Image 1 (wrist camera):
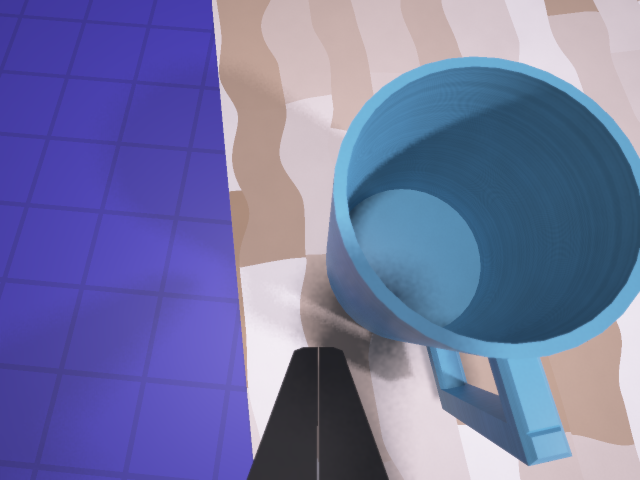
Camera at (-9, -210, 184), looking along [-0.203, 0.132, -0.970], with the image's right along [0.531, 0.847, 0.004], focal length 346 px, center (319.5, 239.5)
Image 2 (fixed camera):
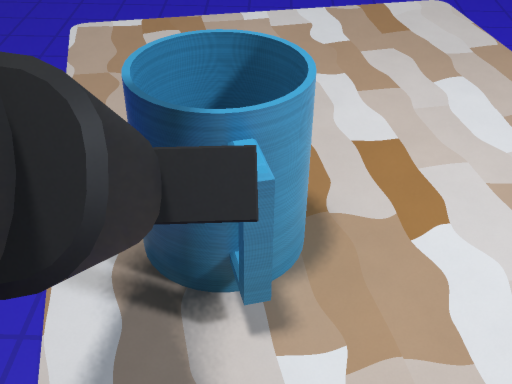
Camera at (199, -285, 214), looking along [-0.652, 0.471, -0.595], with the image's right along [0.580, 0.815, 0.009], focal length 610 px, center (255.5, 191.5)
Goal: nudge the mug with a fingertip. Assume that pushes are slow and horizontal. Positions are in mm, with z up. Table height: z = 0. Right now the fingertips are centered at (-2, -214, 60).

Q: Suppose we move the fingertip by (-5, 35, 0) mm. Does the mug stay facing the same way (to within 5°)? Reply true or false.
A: true
